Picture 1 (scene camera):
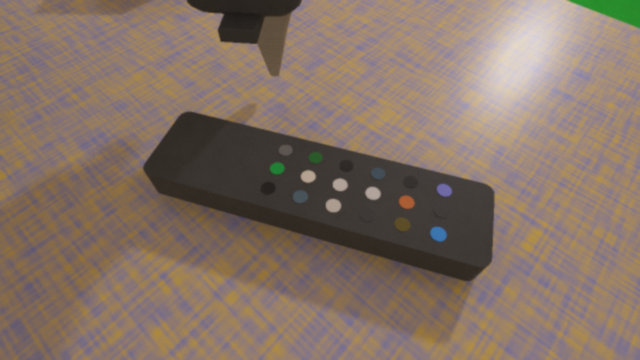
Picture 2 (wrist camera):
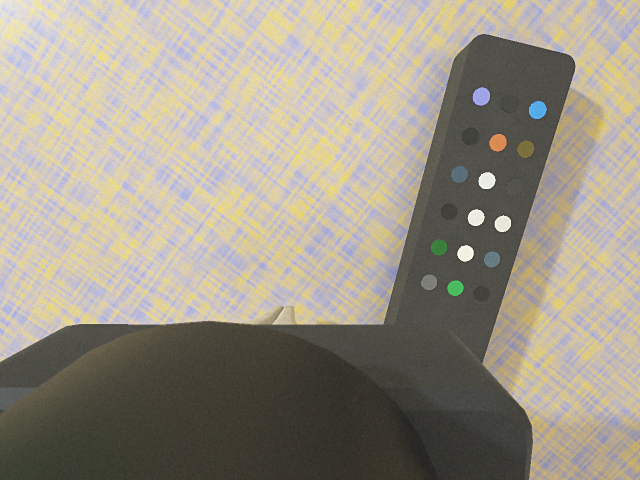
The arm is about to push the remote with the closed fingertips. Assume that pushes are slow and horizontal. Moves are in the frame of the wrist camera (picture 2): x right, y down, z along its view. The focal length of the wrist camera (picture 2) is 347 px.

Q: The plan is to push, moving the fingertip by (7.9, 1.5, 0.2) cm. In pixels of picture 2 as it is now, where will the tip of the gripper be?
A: (453, 341)

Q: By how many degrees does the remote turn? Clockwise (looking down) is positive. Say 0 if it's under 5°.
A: -20
